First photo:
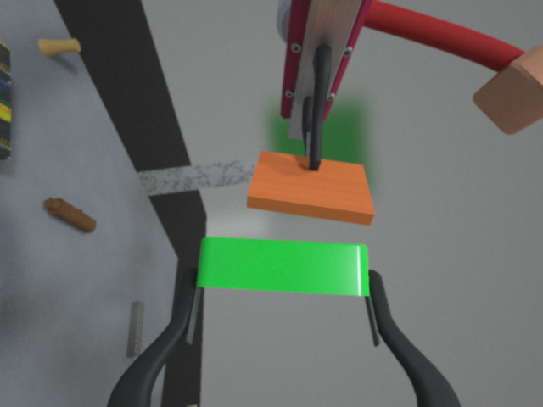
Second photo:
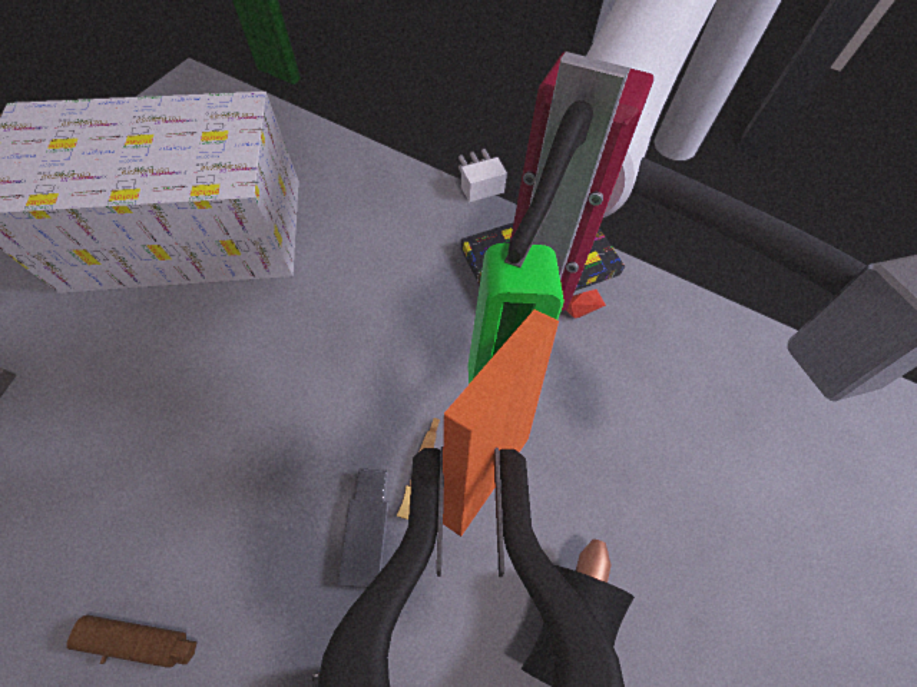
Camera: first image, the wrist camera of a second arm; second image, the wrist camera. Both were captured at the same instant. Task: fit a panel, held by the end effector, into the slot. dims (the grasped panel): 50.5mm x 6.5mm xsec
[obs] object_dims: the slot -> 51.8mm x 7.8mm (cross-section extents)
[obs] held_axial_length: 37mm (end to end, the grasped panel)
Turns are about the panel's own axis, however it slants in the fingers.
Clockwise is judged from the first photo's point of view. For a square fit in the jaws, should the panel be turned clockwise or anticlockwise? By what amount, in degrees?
2 degrees clockwise

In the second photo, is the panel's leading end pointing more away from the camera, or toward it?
away

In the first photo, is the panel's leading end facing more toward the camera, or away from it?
toward

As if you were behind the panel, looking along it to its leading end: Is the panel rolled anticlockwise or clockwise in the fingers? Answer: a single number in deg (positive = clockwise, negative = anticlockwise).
2
